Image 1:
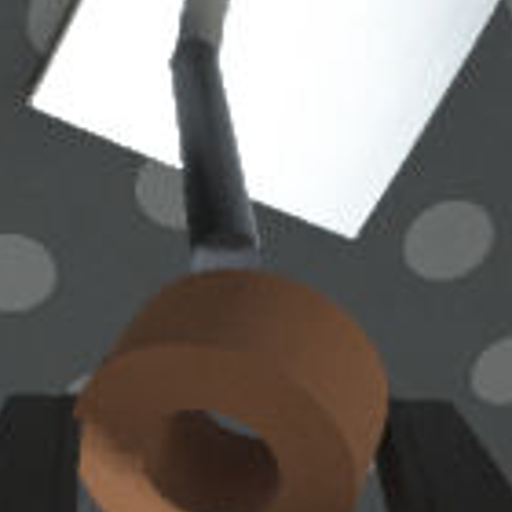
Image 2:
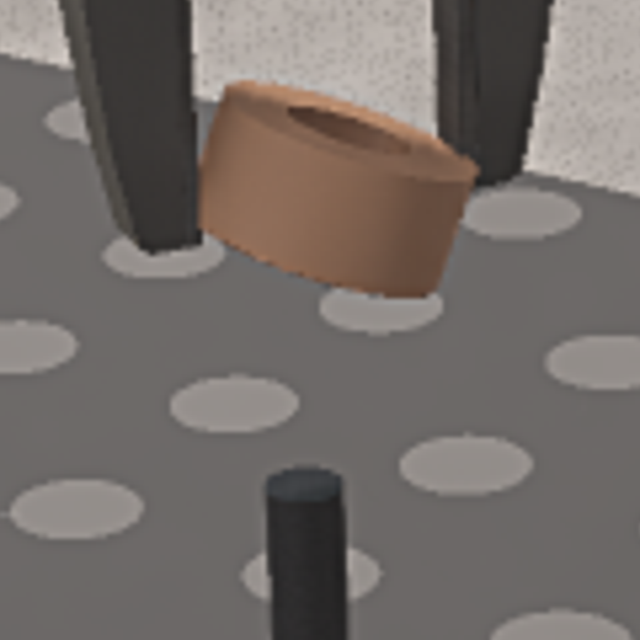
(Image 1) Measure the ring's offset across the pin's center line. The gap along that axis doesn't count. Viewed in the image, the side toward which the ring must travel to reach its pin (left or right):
Left

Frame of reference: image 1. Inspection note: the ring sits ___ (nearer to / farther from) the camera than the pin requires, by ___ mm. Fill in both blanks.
Nearer to, 3.9 mm

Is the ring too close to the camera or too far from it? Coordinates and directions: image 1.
Too close

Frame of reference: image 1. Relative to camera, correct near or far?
Far

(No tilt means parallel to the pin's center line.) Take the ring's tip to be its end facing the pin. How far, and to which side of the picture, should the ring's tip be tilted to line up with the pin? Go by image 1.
22° to the left
